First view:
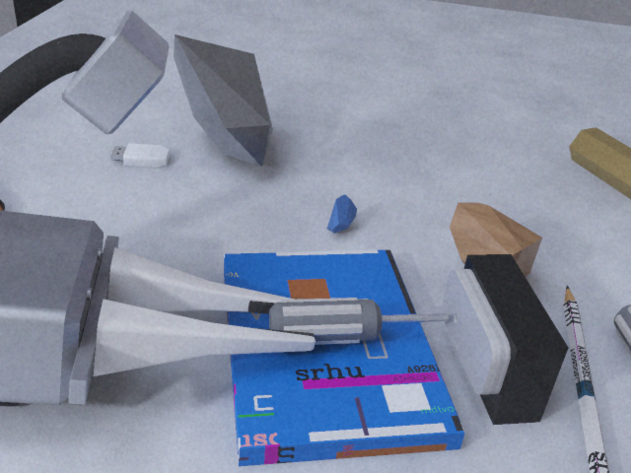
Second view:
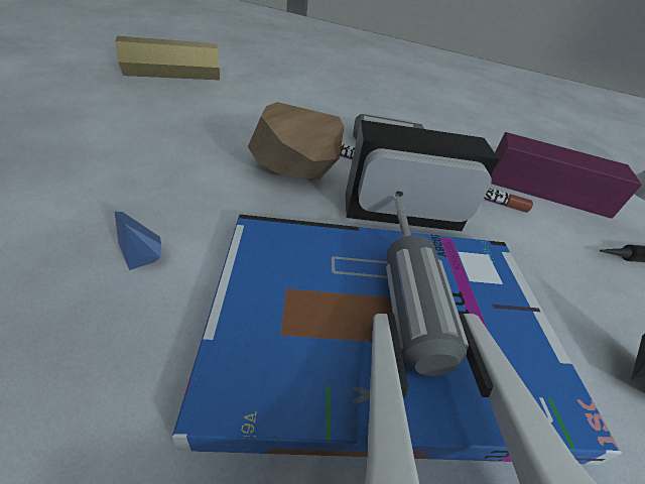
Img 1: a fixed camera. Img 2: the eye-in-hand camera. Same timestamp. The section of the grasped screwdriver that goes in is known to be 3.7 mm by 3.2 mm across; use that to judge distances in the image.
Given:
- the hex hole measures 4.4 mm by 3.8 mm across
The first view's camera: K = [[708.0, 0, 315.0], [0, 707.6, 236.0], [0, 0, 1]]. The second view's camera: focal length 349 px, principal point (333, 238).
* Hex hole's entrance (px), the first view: (455, 318)
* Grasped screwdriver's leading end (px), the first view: (447, 317)
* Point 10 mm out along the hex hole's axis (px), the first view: (435, 318)
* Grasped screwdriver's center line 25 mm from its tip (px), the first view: (396, 318)
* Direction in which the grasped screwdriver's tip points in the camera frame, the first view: [0.99, -0.01, 0.16]
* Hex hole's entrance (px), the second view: (398, 194)
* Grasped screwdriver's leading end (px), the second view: (397, 199)
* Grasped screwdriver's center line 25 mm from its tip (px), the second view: (406, 234)
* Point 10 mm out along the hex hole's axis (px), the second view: (401, 207)
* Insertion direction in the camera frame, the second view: [0.00, -0.67, 0.74]
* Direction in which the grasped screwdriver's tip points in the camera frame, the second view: [0.00, -0.67, 0.74]
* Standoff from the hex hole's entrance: 0.37 cm
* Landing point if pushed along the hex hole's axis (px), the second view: (396, 194)
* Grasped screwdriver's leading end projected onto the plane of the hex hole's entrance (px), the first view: (455, 316)

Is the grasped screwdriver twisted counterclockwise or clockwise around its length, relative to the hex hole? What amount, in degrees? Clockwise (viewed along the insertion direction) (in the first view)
Can't tell exactly from this view: somewhere between 12.0 degrees clockwise and 18.0 degrees counterclockwise. I'd look again from closer, or from another side.

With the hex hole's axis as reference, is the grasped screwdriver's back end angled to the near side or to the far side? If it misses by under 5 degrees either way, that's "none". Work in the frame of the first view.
none
